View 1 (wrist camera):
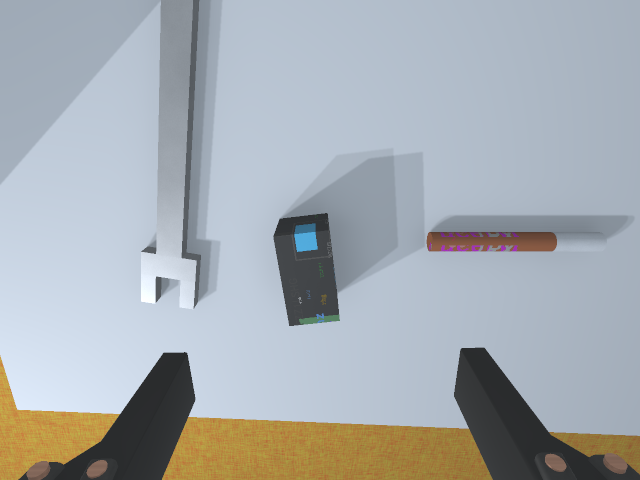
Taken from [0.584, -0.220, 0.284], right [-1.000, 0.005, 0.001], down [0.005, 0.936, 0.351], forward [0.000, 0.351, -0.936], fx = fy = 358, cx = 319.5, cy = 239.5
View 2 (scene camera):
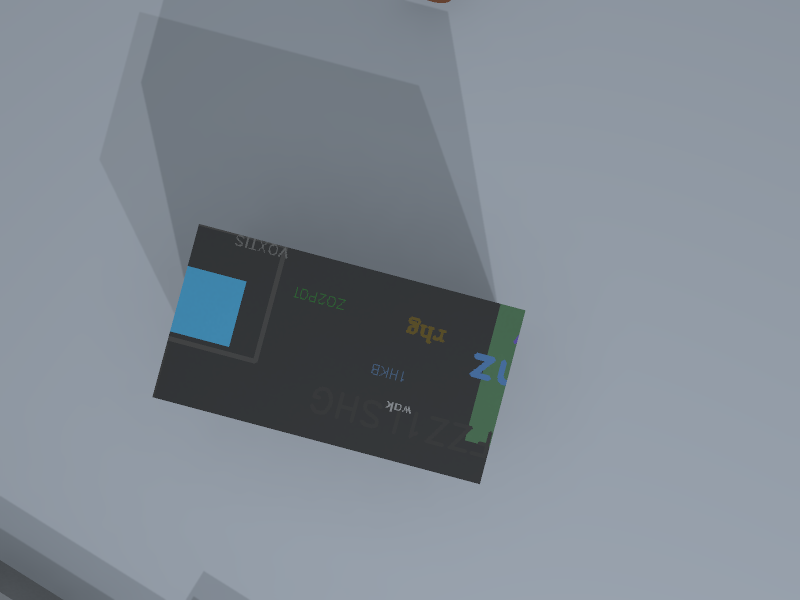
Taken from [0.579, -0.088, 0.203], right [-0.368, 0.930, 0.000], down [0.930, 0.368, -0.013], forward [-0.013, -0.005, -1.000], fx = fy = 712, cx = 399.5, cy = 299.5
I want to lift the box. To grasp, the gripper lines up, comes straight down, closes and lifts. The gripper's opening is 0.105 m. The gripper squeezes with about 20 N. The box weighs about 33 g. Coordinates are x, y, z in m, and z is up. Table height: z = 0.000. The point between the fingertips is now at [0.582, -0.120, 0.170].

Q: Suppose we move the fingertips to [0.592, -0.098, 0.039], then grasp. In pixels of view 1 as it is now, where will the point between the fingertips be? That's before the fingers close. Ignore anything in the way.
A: [309, 276]

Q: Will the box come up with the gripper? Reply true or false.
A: true

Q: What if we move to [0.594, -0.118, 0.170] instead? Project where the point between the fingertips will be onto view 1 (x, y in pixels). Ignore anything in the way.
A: [294, 379]

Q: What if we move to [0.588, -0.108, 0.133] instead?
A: [312, 342]

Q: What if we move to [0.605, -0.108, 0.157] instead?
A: [272, 376]

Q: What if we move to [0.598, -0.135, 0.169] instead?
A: [283, 341]

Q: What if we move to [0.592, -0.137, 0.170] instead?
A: [298, 339]

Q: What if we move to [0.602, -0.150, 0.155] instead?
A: [275, 289]

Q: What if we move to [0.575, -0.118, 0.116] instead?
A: [336, 306]

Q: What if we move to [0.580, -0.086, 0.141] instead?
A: [328, 388]
